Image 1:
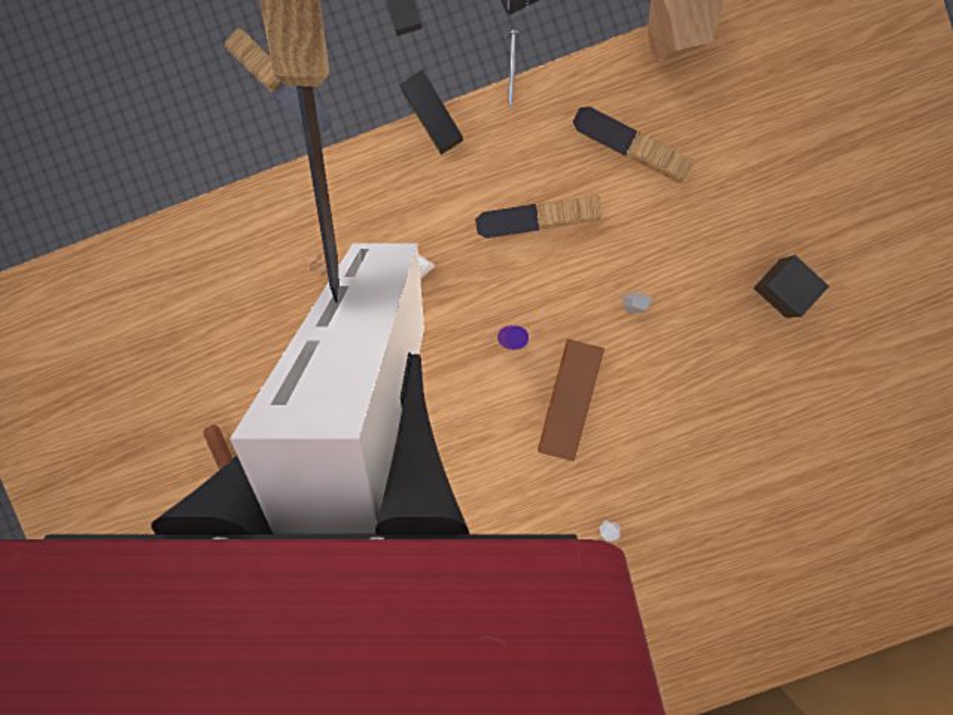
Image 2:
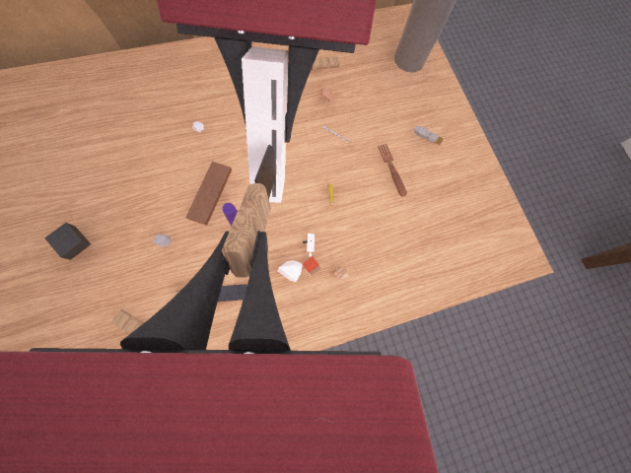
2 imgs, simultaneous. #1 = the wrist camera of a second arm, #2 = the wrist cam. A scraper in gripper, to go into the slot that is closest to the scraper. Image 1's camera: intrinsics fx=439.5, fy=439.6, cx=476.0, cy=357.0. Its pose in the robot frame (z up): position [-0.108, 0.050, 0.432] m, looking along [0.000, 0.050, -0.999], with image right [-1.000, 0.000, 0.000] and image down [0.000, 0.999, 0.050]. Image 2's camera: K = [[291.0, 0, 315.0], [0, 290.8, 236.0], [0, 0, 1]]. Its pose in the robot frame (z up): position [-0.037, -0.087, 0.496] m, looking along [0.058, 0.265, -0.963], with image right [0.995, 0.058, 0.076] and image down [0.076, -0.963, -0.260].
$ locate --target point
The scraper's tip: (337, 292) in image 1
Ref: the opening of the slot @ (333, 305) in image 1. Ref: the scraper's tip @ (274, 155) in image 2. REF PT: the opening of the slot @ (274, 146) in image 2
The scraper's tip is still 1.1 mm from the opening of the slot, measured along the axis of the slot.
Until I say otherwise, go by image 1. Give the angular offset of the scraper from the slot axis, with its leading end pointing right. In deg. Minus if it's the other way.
-2
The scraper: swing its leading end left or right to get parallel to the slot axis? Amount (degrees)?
Right, 2°
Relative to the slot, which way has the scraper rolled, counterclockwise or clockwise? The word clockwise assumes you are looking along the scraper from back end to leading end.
Counterclockwise
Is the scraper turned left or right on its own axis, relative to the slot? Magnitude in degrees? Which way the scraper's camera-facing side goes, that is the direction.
Right, 12°
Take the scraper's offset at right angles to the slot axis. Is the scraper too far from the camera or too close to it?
Too far from the camera, by 6.2 mm.
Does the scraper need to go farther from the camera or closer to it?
Closer to the camera, by 6.2 mm.
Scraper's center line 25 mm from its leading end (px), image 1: (325, 217)
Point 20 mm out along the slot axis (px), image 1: (320, 245)
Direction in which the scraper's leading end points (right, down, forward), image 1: [-0.04, 0.82, 0.58]
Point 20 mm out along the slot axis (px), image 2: (270, 158)
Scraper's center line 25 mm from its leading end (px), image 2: (268, 170)
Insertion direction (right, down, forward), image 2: [0.01, -0.67, 0.74]
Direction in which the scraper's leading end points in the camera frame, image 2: [0.05, -0.67, 0.74]
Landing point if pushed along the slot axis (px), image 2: (274, 154)
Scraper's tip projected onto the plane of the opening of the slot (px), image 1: (338, 295)
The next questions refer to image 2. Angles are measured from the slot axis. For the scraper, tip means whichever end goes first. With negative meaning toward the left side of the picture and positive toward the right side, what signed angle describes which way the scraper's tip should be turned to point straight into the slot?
-2°
